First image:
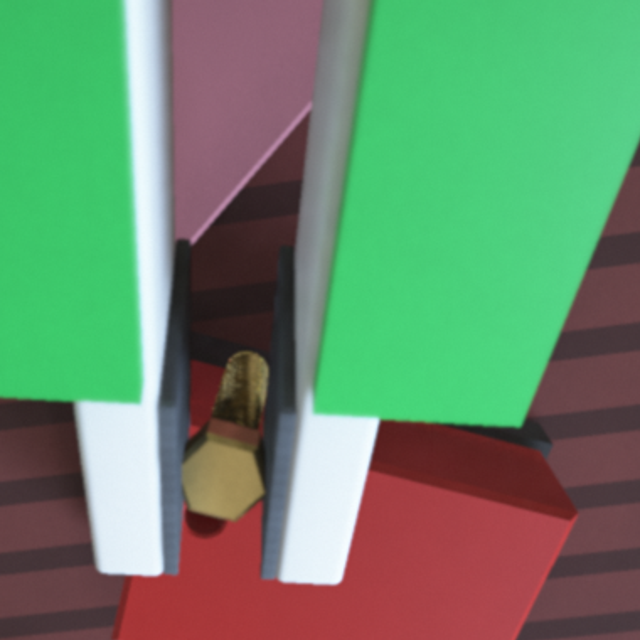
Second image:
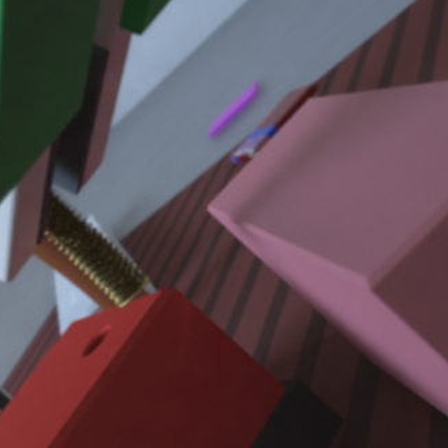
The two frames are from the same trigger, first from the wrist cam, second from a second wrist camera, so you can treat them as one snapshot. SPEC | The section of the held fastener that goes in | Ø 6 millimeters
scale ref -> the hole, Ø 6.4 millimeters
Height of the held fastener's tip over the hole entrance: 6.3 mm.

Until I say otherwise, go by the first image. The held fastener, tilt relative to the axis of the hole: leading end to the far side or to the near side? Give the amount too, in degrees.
1.4° to the near side

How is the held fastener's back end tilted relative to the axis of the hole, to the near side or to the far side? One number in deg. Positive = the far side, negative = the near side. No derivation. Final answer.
1.4

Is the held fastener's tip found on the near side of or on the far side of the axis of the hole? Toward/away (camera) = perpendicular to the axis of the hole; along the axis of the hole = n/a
Near side

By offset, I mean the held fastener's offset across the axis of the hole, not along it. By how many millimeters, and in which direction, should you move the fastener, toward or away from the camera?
26.3 mm away from the camera

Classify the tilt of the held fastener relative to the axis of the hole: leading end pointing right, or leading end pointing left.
Right
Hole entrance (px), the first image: x=204, y=517
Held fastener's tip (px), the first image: x=247, y=371
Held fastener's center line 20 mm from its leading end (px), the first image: x=233, y=430
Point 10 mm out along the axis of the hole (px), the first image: x=200, y=549
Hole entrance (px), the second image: x=96, y=341
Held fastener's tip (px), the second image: x=135, y=293
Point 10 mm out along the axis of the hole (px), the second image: x=52, y=302
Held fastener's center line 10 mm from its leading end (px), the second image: x=82, y=242
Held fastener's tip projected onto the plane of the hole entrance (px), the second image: x=168, y=323
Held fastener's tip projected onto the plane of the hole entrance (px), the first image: x=247, y=357

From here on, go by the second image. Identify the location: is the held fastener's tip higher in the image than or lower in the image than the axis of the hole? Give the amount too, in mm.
9.4 mm higher

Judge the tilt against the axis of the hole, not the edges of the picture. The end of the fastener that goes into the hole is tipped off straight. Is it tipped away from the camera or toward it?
toward

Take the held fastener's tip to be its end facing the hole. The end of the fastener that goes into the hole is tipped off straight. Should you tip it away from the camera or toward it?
away
